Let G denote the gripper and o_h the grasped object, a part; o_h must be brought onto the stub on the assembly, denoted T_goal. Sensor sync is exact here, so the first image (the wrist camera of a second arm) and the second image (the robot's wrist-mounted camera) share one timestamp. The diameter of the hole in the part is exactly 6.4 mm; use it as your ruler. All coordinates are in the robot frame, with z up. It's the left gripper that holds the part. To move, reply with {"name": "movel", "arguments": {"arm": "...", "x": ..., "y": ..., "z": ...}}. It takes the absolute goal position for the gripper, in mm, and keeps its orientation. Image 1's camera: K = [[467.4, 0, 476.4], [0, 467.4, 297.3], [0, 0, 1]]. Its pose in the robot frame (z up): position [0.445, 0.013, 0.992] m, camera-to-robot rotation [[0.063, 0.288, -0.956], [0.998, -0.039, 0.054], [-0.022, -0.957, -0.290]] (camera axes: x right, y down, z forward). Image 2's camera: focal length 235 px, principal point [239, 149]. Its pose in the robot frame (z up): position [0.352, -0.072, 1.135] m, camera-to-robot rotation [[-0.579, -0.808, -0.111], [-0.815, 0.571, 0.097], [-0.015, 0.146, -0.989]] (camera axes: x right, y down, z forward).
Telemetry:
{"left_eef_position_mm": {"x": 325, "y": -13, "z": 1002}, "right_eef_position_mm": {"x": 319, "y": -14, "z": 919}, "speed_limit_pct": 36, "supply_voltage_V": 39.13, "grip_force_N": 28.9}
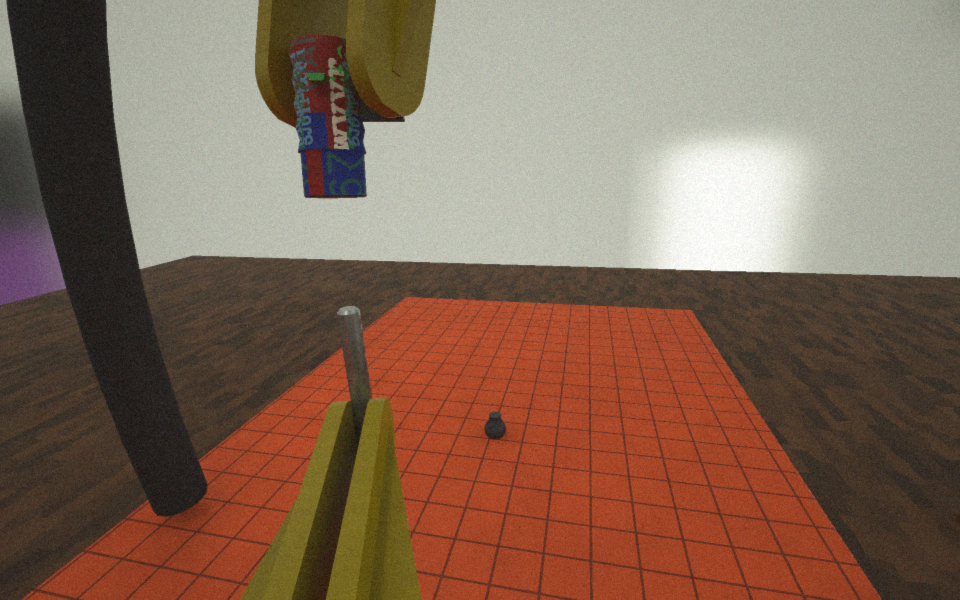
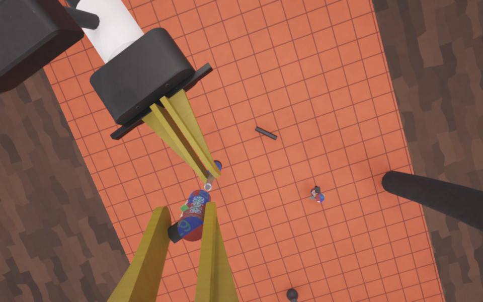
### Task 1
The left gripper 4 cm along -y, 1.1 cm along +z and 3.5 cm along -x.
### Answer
{"name": "movel", "arguments": {"arm": "left", "x": 290, "y": -53, "z": 1013}}

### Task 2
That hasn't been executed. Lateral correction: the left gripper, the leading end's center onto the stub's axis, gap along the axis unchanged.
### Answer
{"name": "movel", "arguments": {"arm": "left", "x": 324, "y": -14, "z": 1002}}
